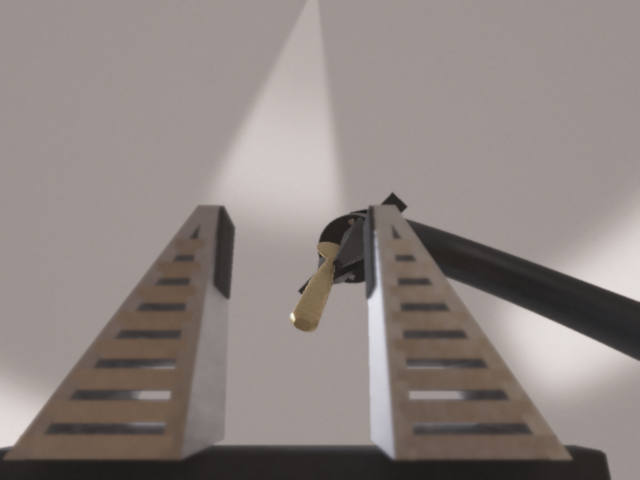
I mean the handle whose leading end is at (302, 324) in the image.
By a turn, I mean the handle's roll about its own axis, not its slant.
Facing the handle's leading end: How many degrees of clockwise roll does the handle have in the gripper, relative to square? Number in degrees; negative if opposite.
-19.7
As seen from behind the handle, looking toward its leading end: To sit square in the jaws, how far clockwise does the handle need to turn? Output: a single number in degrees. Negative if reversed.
-19.7
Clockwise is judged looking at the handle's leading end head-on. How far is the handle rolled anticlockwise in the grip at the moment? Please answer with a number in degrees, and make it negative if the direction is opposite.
19.7
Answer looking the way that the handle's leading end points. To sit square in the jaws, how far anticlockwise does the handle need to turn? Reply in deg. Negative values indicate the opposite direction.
19.7
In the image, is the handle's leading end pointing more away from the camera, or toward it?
Toward
